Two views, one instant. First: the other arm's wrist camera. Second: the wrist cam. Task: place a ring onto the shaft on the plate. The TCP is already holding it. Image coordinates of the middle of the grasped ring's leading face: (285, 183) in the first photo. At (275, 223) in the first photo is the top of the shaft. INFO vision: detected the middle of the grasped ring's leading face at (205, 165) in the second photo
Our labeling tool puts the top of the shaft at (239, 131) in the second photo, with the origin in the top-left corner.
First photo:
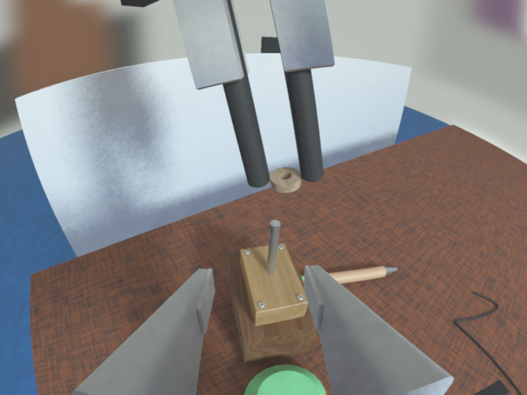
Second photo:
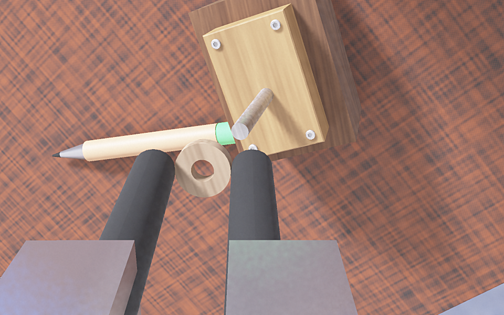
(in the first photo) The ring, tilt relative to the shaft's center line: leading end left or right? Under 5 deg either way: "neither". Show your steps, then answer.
Leading end at (285, 183)
10 mm back along its center line: (284, 170)
If it were straight, that would be at (287, 169)
The difference has a component of 2.5 px left
At about 1.67 px/mm, that's 2.5 / 1.67 = 1.5 mm
Its rear end leans asin(1.5 / 10) = 9° that way, so its leading end points right
=> Right
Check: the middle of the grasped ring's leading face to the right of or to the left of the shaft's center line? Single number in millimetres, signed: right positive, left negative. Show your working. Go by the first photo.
Leading end at (285, 183), shaft at (275, 223)
Gap along the axis ≈ 31.7 mm
Pushed straight on, it lands at (281, 222)
Its miss has a component of 6.4 px right
Scale that way ≈ 1.45 px/mm
Offset = 6.4 / 1.45 = 4.4 mm
=> 4.4
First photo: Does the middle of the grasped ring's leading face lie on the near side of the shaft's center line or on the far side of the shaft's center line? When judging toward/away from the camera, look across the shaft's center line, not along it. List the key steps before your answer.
The first photo: leading end at (285, 183), shaft at (275, 223)
The second photo: leading end at (205, 165), shaft at (239, 131)
Let g be the gap along the axis, d the offset away from the first photo's camera, and s the offset to the right in the first photo
s ≈ 4.4 mm
In the first photo it looks 25.0 mm out along the axis: 0.76 g + 0.65 d - 0.01 s = 25.0
In the second photo it looks -2.8 mm across the axis (right is positive): 0.56 d - 0.83 s = -2.8
Solving: g = 31.7 mm, d = 1.5 mm
=> Far side
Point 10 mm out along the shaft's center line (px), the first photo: (276, 211)
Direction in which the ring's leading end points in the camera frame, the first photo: [0.12, 0.76, 0.64]
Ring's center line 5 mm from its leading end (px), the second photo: (203, 169)
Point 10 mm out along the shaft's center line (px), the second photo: (233, 140)
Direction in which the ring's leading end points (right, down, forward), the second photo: [0.08, -0.30, 0.95]
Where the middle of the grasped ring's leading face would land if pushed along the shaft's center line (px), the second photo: (229, 134)
